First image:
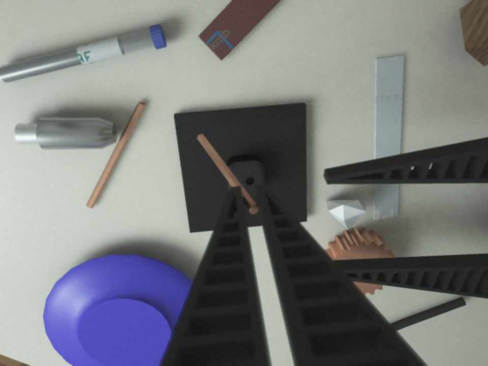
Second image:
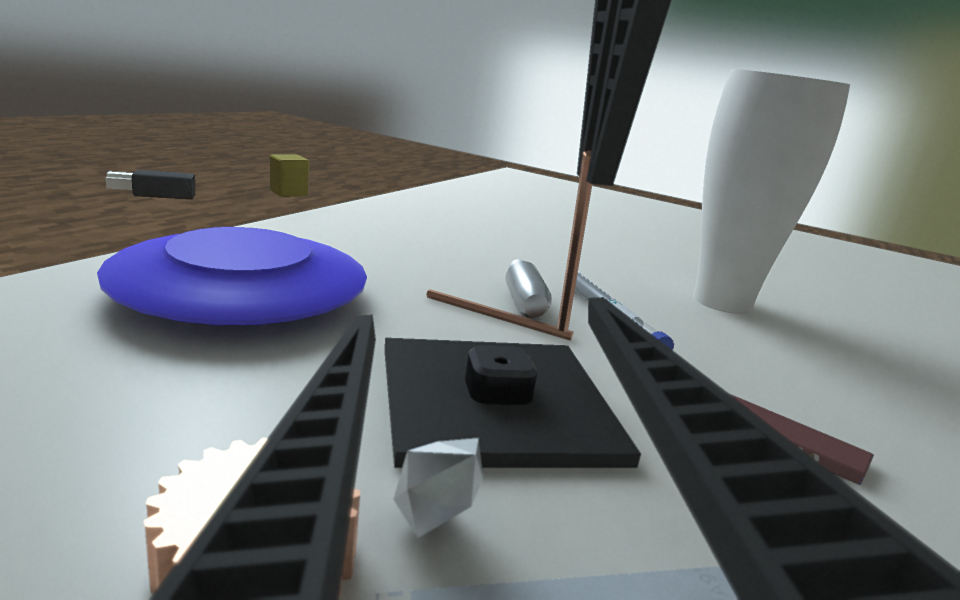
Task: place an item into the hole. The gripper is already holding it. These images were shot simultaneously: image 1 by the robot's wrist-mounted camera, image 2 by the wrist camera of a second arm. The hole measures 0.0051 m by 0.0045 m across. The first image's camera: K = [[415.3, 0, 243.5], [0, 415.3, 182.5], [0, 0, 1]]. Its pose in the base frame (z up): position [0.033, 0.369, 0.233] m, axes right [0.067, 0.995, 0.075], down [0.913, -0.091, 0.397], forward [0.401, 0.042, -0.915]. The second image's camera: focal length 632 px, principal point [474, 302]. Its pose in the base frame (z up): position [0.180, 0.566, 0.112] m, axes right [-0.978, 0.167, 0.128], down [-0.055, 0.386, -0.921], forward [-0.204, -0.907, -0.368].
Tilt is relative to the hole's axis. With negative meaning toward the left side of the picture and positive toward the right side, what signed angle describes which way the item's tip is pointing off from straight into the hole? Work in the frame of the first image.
-17°
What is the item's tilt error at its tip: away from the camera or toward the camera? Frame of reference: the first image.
The tip is off by 9° toward the camera.
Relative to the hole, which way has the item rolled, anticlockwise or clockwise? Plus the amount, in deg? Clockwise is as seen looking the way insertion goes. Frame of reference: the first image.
Can't tell exactly from this view: probably between 24° clockwise and 6° anticlockwise. I'd look again from closer, or from another side.
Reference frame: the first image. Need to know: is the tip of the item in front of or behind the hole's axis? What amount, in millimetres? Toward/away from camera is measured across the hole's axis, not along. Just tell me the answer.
in front, 29.3 mm
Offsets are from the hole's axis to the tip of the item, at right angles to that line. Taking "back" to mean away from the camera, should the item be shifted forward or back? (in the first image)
back
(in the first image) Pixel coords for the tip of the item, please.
[200, 137]
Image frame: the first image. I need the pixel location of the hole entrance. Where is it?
[250, 181]
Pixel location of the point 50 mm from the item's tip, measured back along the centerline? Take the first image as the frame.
[234, 182]
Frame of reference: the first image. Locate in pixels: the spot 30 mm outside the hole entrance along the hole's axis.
[255, 205]
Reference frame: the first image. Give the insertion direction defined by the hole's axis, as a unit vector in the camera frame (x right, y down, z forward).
[-0.07, -0.40, 0.91]
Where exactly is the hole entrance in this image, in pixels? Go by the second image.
[501, 360]
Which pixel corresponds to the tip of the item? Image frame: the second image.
[562, 328]
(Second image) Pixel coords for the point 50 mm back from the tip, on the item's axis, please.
[580, 216]
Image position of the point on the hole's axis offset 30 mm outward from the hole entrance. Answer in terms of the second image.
[515, 276]
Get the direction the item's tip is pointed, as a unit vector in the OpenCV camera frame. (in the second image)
[-0.03, 0.76, 0.65]
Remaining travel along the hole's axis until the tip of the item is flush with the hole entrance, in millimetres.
1.6 mm
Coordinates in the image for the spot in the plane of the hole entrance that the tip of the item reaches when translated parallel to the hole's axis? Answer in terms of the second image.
[561, 332]
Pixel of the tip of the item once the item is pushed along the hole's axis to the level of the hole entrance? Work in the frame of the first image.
[200, 136]
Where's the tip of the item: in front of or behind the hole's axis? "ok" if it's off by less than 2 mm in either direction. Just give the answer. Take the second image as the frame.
behind
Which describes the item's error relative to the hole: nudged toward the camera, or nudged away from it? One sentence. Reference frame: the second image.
It's nudged away from the camera.
